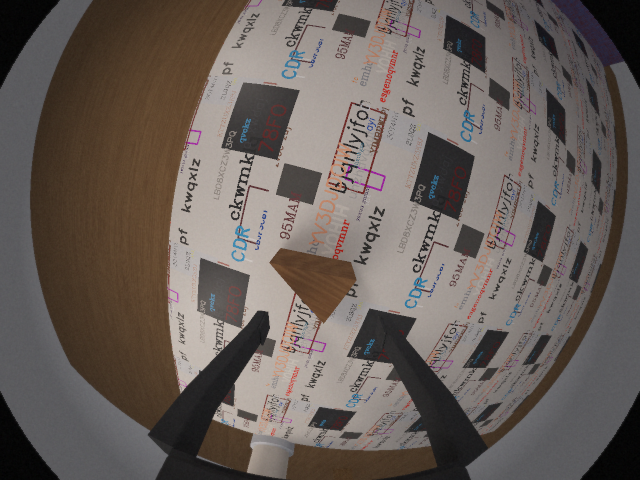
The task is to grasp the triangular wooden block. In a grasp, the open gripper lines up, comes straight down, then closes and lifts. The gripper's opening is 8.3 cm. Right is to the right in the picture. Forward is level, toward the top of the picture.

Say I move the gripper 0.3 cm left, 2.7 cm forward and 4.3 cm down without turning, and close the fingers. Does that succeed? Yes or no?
Yes

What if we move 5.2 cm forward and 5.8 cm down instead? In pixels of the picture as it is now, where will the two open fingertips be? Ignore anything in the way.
(280, 238) and (368, 241)

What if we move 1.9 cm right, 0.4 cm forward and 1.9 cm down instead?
(295, 305) and (393, 306)

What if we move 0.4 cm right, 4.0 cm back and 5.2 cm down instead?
(288, 324) and (366, 326)

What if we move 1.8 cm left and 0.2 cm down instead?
(248, 316) and (353, 322)

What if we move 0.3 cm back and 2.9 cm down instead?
(277, 305) and (369, 308)

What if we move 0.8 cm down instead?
(271, 314) and (374, 317)

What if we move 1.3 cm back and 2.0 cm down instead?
(276, 320) and (370, 323)

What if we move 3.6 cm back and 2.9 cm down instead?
(280, 334) and (366, 337)
